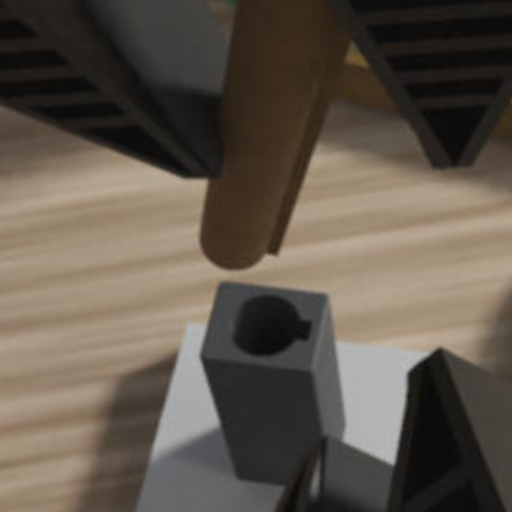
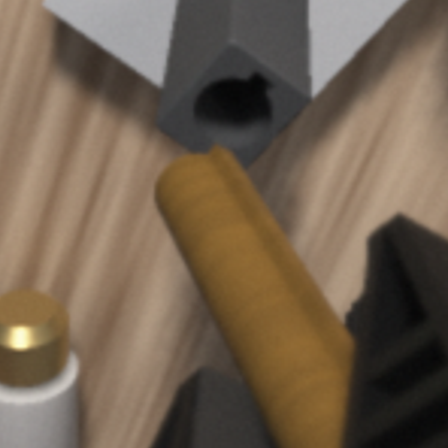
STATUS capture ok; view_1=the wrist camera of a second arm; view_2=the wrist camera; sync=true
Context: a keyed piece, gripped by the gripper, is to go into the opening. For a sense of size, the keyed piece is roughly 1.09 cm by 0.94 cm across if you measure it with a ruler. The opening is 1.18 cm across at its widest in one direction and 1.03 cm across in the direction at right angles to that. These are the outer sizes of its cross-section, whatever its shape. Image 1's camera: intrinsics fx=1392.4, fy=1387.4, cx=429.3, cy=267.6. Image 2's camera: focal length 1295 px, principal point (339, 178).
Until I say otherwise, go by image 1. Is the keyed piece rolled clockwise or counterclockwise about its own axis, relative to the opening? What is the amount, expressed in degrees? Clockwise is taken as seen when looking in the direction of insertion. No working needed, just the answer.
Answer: 0°
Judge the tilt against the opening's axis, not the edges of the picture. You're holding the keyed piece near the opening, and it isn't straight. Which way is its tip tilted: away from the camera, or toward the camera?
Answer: away
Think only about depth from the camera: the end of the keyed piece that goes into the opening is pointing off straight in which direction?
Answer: Away from the camera
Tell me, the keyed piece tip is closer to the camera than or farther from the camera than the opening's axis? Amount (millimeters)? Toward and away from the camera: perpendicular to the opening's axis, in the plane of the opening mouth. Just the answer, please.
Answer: Farther, 4 mm
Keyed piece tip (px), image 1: (234, 237)
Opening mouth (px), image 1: (265, 325)
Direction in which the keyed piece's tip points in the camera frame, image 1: [-0.21, 0.30, 0.93]
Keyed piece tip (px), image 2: (192, 189)
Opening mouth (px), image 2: (233, 112)
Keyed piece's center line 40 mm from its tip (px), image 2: (305, 389)
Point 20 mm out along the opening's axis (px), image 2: (226, 196)
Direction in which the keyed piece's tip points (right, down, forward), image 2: [-0.35, -0.46, 0.82]
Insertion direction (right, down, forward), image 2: [-0.03, -0.53, 0.85]
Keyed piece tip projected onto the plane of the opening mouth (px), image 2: (201, 115)
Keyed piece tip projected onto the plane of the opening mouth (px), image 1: (249, 305)
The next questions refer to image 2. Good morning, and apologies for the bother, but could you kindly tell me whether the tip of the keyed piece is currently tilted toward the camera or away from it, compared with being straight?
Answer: Away
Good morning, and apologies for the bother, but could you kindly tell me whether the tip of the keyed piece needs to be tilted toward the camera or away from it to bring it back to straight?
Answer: Toward
